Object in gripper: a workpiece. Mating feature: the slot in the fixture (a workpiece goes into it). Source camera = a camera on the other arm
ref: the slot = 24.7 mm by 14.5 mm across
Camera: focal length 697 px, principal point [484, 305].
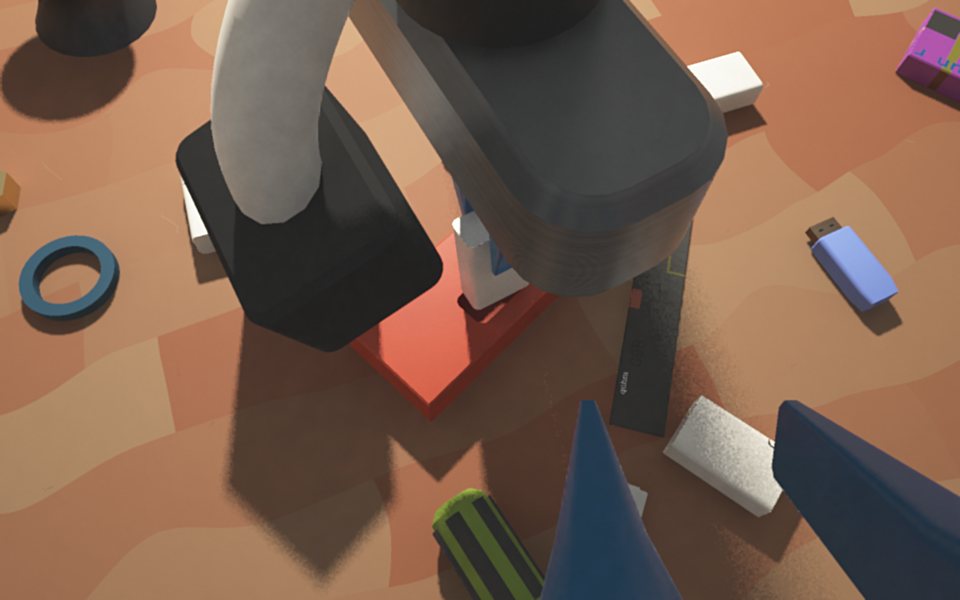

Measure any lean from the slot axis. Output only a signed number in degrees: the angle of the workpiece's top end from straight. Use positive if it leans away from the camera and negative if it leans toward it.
5.0

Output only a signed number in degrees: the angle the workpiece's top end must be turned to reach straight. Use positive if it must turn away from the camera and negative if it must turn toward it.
-5.0

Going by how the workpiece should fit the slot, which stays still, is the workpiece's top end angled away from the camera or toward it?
The top end is angled 5.0 degrees away from the camera.

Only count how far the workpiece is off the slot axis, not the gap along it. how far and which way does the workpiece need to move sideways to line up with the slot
1.2 mm left

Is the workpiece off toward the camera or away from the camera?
away from the camera

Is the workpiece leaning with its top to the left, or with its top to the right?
Top to the left

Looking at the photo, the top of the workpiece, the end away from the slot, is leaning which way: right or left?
left

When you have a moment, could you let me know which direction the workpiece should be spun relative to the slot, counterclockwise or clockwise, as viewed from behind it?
Counterclockwise
